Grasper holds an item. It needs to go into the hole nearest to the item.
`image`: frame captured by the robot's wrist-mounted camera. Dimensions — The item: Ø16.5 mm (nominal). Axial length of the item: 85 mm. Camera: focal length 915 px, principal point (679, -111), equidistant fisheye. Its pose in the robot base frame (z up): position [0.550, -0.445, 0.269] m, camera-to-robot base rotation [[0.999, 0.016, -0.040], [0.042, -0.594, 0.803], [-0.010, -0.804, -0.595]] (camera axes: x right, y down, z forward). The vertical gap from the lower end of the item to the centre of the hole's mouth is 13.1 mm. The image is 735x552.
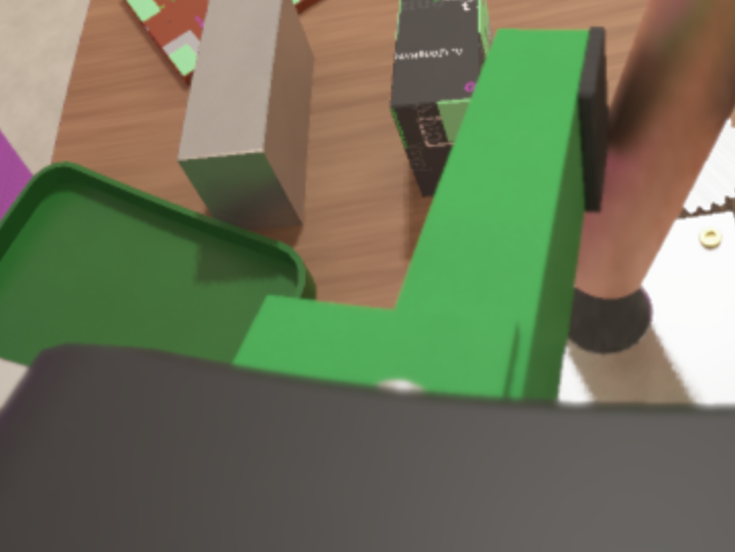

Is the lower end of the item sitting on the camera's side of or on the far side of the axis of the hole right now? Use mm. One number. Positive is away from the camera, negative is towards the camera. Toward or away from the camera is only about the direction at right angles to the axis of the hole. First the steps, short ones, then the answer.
Tip at (602, 261), hole at (605, 312)
Gap along the axis ≈ 13.1 mm
Pushed straight in, it lands at (608, 295)
Its miss has a component of 16.5 px away from the camera
Scale that way ≈ 4.59 px/mm
Offset = 16.5 / 4.59 = 3.6 mm
So: 3.6
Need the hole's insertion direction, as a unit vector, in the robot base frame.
[0.00, 0.00, -1.00]
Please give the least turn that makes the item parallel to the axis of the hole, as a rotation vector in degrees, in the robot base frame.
[2, -17, 0]
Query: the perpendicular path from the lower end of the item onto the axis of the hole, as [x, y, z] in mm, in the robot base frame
[-0.1, -3.7, 0.0]
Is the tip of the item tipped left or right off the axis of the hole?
Left
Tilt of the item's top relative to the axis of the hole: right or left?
Right
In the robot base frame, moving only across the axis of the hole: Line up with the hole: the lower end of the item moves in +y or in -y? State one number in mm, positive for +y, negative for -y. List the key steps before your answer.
Move right ≈ -1.0 mm, along [0.97, 0.22, 0.00]
Move away from the camera ≈ -3.6 mm, along [-0.22, 0.97, 0.00]
y: -1.0 × 0.22 + -3.6 × 0.97 = -3.7 mm
So: -3.7
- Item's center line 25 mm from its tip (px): (637, 182)
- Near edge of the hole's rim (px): (612, 351)
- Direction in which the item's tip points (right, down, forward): [-0.28, 0.79, 0.55]
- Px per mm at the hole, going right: 5.4
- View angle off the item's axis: 33°
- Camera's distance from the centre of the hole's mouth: 17.6 cm
